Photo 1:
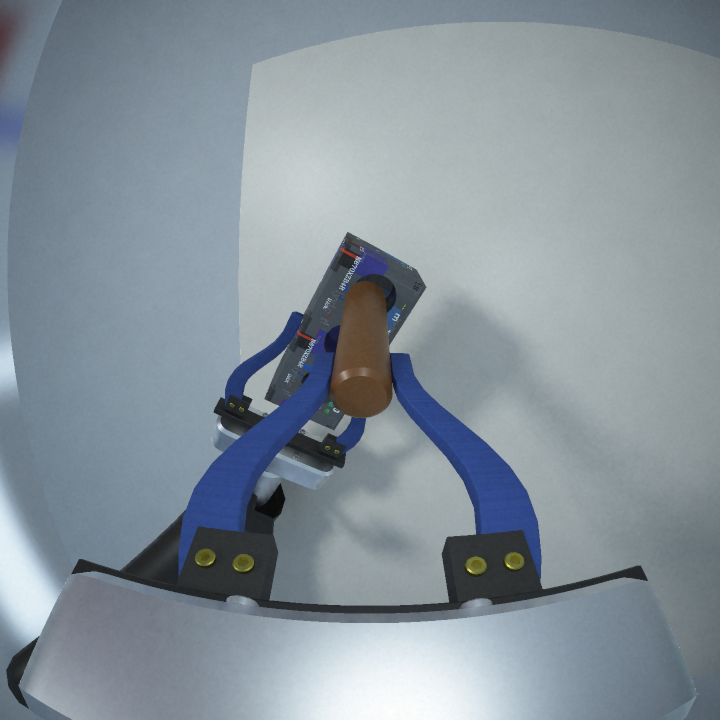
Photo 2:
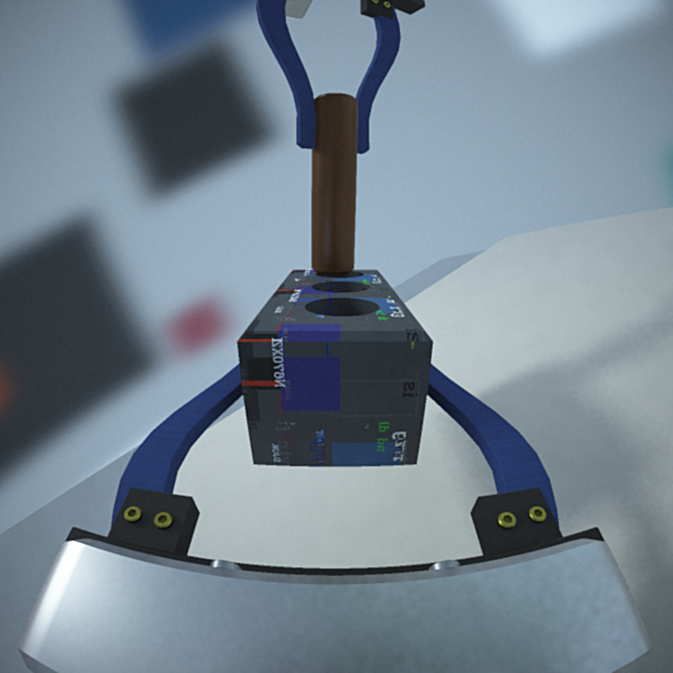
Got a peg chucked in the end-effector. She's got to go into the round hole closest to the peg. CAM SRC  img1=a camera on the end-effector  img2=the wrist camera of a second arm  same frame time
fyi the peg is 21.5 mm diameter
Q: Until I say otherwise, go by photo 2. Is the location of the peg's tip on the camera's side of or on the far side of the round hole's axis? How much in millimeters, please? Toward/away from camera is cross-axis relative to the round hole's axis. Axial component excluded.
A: Camera's side, 3 mm
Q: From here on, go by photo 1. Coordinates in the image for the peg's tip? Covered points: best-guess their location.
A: (365,298)
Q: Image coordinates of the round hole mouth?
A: (373,295)
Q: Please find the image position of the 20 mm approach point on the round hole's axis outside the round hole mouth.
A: (374,308)
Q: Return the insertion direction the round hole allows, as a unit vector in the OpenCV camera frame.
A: [0.01, -0.47, 0.88]
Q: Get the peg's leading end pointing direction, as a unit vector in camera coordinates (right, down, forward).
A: [0.03, -0.53, 0.85]
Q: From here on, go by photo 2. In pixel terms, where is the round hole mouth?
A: (339,273)
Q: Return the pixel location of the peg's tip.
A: (332,271)
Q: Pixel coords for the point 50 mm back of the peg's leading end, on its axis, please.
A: (334,170)
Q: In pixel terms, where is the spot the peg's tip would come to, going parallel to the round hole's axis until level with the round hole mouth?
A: (332,274)
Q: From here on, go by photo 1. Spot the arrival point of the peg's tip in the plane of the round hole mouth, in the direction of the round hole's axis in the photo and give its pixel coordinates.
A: (365,297)
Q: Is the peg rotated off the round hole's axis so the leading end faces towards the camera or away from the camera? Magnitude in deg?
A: Towards, 4°
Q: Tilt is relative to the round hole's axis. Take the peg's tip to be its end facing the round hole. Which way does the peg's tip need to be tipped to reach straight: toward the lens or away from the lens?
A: Away from the lens, by 4°.
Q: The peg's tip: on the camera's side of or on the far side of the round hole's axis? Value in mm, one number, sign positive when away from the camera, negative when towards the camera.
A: +1
